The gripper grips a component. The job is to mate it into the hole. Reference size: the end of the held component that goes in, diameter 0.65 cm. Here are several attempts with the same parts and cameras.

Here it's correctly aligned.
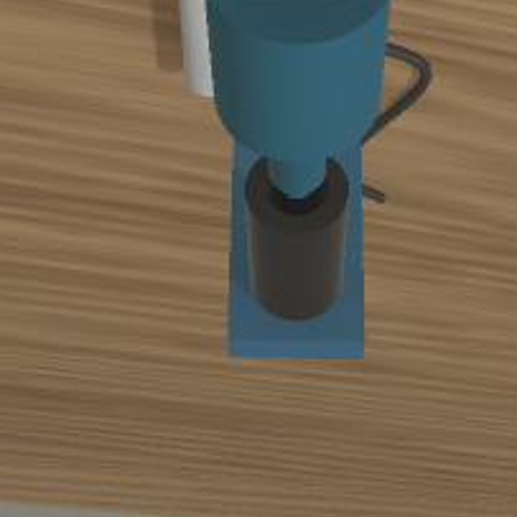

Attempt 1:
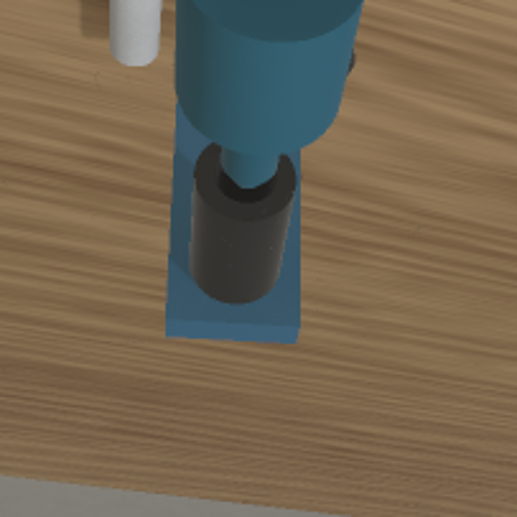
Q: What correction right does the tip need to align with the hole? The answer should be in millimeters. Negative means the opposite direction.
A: -0.2
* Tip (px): [247, 178]
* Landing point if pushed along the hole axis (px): [245, 190]

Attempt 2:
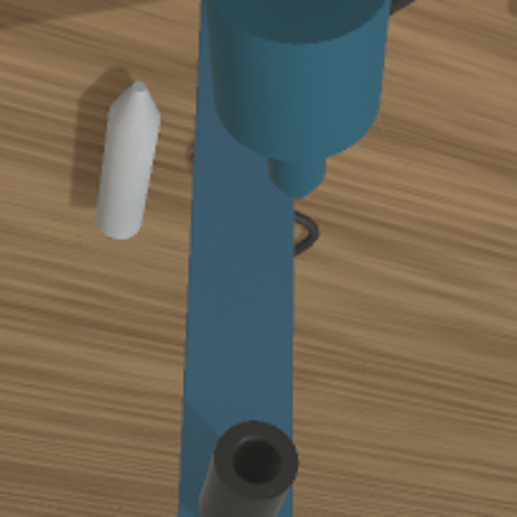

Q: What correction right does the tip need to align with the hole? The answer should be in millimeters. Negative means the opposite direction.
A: 6.8
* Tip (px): [296, 188]
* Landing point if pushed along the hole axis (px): [246, 349]

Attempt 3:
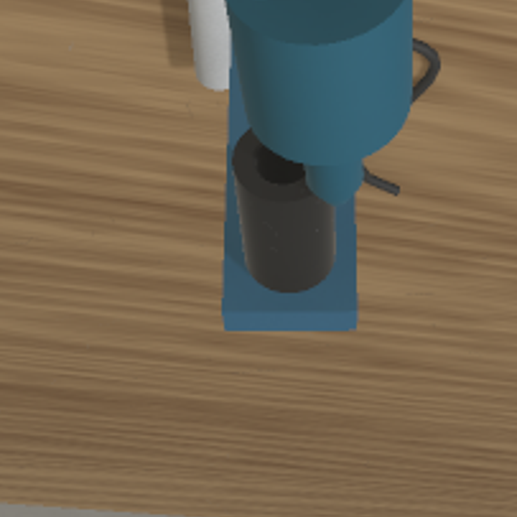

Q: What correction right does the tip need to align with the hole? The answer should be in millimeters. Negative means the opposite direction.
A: -5.9
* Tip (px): [336, 195]
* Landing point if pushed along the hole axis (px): [336, 198]

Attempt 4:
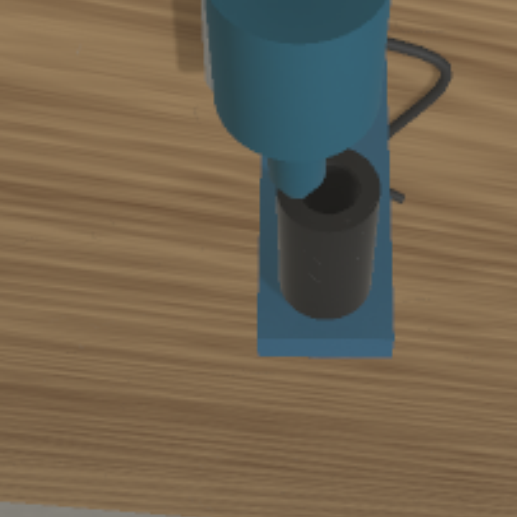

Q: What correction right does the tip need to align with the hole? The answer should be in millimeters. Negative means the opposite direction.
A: 3.6
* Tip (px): [296, 188]
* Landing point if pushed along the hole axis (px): [296, 189]

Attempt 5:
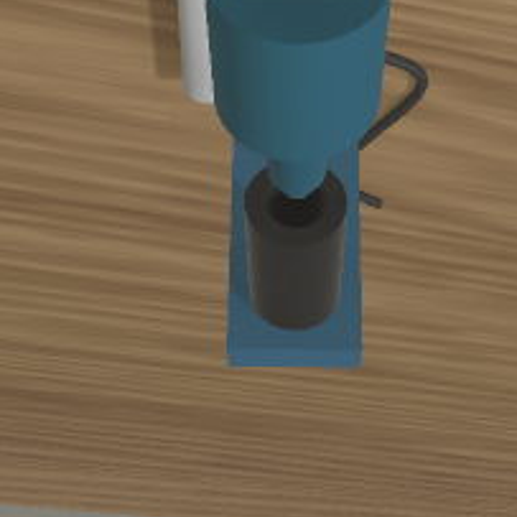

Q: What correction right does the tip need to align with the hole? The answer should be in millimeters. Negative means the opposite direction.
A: -0.1
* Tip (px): [296, 188]
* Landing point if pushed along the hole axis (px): [296, 201]
